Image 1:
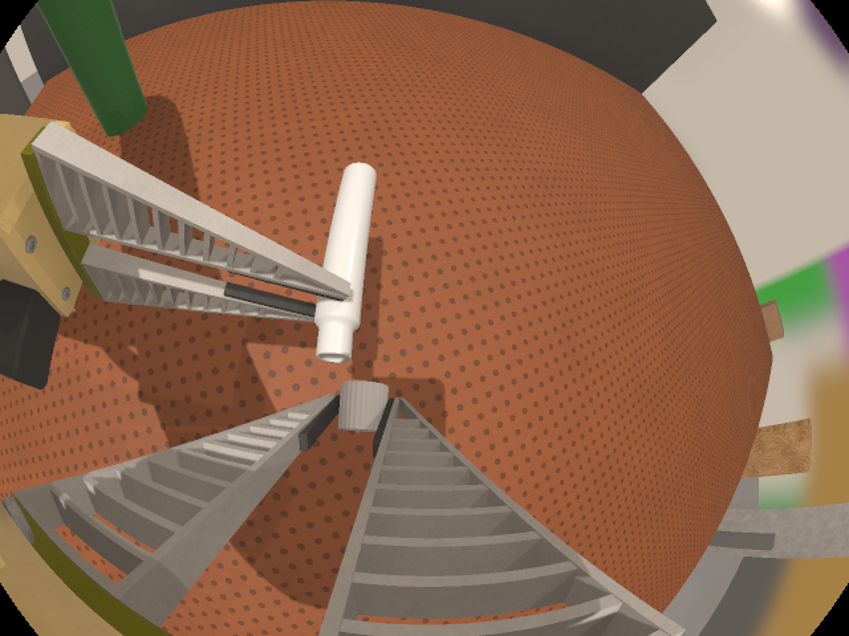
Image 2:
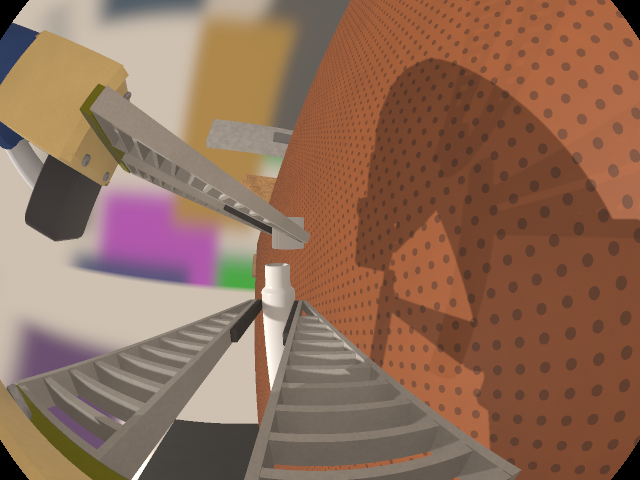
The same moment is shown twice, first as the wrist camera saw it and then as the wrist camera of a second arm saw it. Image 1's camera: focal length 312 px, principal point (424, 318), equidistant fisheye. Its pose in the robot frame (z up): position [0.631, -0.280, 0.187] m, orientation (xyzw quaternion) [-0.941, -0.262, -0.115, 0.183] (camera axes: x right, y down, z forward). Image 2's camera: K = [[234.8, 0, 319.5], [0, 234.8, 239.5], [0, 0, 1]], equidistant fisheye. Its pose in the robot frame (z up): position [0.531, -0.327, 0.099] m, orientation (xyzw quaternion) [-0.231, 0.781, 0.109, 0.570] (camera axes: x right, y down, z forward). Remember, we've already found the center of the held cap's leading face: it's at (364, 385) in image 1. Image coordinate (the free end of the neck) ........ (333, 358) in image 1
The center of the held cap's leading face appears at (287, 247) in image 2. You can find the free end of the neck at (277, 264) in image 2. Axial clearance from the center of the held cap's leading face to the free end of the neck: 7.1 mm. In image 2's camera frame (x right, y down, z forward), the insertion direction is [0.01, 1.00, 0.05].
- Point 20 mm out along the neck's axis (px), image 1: (329, 416)
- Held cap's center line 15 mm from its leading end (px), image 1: (362, 426)
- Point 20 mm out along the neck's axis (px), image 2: (276, 223)
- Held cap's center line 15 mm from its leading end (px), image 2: (287, 220)
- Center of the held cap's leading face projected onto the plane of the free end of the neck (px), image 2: (288, 260)
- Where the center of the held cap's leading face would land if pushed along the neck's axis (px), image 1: (365, 367)
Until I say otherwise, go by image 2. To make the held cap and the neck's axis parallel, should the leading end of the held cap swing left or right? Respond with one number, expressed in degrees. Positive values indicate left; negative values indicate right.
-0.7
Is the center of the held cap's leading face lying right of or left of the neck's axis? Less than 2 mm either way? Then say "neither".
Right
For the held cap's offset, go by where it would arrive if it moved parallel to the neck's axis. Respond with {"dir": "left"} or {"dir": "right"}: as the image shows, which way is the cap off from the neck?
{"dir": "right"}
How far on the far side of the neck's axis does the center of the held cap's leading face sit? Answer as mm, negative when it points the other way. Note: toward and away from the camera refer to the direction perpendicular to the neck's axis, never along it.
+13.5
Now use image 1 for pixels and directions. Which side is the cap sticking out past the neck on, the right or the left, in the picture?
right
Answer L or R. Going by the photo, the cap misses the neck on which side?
R
